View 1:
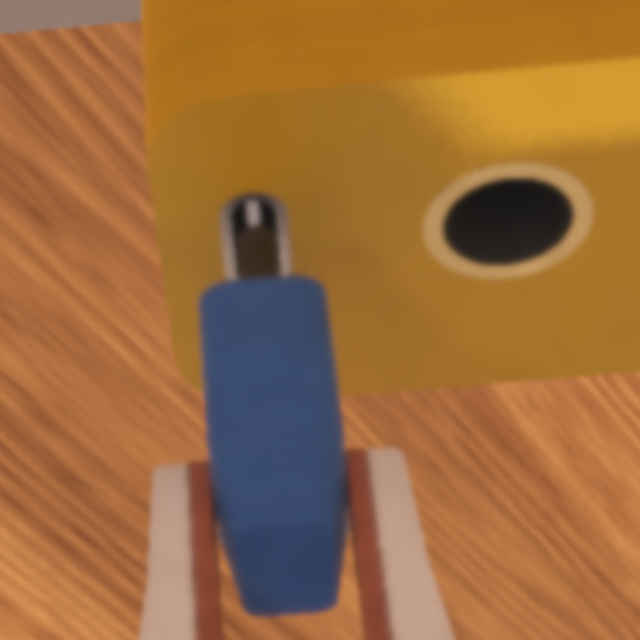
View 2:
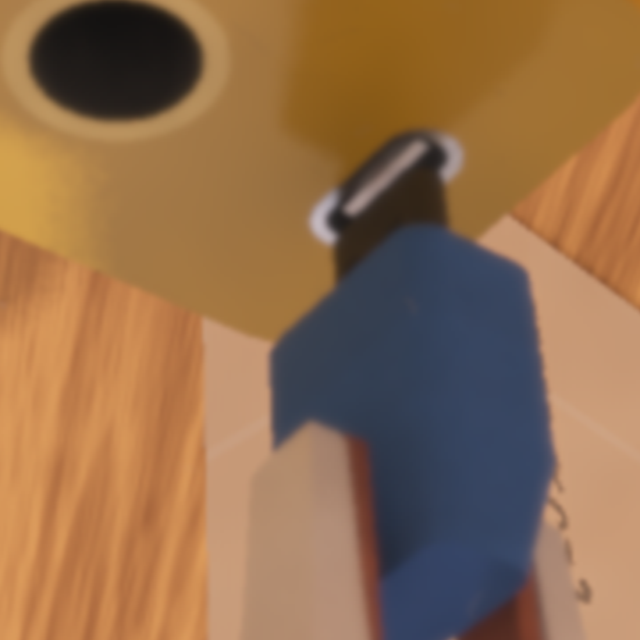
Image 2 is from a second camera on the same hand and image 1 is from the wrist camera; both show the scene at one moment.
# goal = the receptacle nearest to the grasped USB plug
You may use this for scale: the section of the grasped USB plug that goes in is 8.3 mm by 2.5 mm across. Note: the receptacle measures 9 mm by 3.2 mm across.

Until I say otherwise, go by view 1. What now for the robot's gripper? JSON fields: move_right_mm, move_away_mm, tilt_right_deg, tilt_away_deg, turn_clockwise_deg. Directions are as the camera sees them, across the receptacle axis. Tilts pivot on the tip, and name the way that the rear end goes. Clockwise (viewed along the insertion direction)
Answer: {"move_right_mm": -0.1, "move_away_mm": -0.1, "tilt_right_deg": 0, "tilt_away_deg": 0, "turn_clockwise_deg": 0}
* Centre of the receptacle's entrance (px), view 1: (256, 243)
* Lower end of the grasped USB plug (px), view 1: (259, 262)
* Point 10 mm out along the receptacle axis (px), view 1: (266, 355)
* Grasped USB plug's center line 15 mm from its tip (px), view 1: (275, 438)
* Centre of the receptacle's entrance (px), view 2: (385, 189)
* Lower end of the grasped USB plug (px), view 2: (387, 211)
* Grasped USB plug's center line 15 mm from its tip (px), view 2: (407, 436)
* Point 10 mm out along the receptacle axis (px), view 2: (398, 332)
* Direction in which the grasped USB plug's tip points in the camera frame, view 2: [-0.02, -0.70, 0.71]
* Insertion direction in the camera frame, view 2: [-0.02, -0.70, 0.71]
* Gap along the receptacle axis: 1.7 mm
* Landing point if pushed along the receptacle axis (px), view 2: (385, 187)
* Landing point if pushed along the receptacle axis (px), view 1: (257, 244)
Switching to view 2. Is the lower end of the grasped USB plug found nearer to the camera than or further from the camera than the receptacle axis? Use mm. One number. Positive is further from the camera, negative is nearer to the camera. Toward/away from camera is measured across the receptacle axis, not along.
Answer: -0.1
